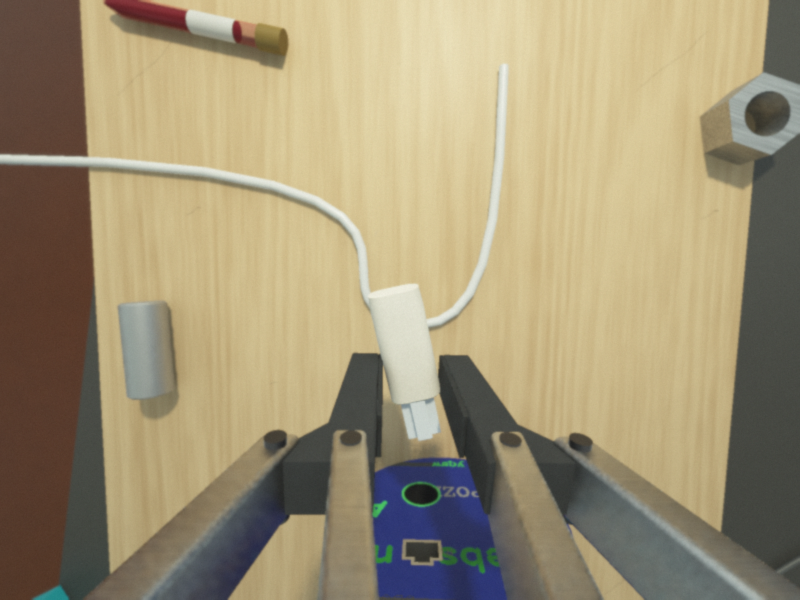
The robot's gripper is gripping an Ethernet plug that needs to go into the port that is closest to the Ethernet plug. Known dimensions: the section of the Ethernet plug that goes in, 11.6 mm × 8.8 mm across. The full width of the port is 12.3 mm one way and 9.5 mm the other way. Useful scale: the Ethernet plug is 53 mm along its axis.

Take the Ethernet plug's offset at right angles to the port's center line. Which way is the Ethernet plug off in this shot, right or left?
It's off to the right.
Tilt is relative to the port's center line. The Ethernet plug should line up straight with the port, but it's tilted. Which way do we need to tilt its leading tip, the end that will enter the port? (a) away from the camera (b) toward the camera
b
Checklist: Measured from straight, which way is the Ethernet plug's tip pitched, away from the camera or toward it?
The tip is pitched 10° away from the camera.
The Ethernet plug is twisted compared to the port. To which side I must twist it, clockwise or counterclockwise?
Clockwise
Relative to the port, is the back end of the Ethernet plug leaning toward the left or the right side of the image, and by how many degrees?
Toward the left side, 11 degrees
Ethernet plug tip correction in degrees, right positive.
-11
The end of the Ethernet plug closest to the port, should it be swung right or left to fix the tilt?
It should be swung left.
